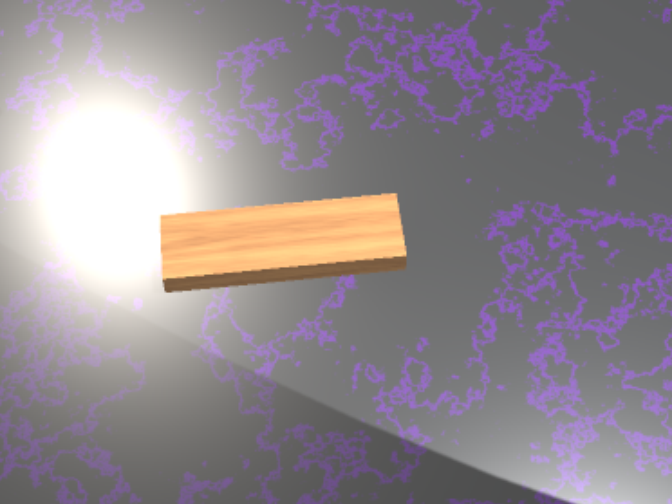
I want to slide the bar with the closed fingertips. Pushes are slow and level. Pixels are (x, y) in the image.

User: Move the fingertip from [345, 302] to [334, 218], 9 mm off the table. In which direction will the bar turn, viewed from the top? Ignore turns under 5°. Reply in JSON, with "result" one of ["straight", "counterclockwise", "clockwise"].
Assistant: {"result": "counterclockwise"}

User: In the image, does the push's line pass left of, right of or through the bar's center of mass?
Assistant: Right of it
